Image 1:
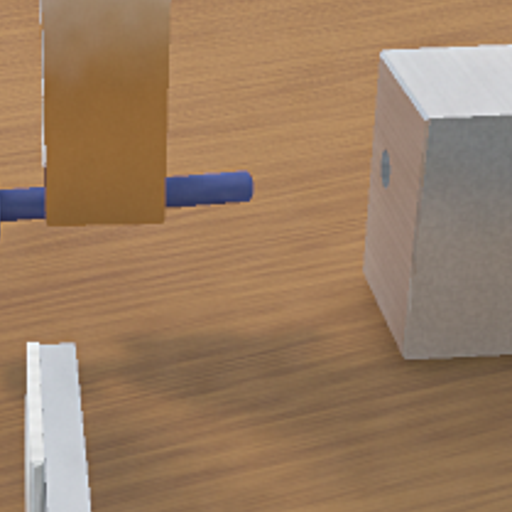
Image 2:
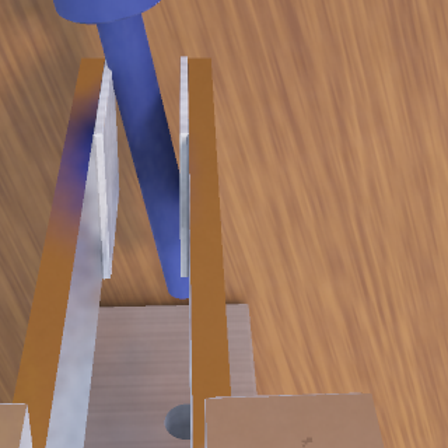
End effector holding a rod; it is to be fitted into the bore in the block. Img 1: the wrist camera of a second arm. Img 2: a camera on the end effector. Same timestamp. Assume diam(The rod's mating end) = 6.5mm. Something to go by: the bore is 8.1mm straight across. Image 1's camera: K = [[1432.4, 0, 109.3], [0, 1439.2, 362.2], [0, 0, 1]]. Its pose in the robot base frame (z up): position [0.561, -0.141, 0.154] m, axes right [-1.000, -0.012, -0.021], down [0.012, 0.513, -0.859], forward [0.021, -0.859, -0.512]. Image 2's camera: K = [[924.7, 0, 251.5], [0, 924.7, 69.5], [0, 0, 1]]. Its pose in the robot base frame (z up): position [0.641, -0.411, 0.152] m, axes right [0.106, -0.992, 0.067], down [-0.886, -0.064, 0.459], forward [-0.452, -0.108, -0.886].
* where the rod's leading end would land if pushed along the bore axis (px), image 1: (384, 180)
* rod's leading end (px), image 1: (249, 186)
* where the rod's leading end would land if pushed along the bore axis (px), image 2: (187, 410)
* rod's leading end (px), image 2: (186, 286)

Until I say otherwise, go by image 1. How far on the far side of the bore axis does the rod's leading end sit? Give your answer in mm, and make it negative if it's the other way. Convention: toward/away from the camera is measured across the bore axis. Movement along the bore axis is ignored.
1.0

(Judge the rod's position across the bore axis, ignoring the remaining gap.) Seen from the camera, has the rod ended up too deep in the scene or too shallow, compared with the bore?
Too deep

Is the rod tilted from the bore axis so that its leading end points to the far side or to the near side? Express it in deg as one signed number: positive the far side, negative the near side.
10.8

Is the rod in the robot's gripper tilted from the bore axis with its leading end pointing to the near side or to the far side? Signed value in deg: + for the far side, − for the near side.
10.8
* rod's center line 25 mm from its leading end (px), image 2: (156, 168)
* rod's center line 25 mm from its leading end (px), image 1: (134, 195)
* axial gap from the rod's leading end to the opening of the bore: 28.8 mm
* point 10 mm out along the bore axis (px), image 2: (187, 380)
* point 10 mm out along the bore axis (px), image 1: (338, 171)
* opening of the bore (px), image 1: (385, 168)
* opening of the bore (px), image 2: (187, 421)
